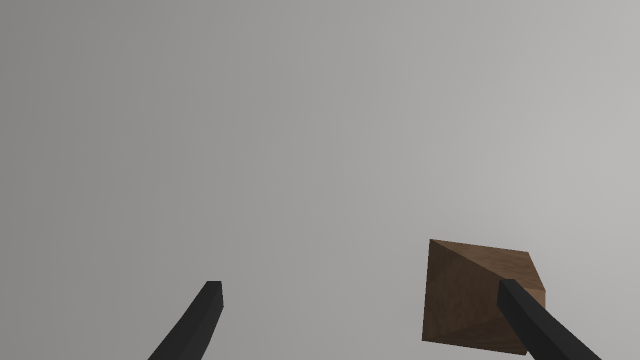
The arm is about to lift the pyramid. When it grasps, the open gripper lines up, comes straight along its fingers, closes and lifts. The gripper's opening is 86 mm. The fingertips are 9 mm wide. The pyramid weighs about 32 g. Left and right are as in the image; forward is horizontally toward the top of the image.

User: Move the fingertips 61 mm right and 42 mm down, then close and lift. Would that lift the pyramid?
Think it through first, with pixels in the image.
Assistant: Open fingertips: (397, 290) and (611, 289)
Their height above the table: 32 mm
Way in: clear.
The fingers overlap it by 25 mm from their tips.
Width at the pads: 26 mm
Once gripped, the pads press on it about 20° from head-on.
Weight: about 32 g
Center of mass: (489, 296)
The pads can hold that.
Answer: Yes
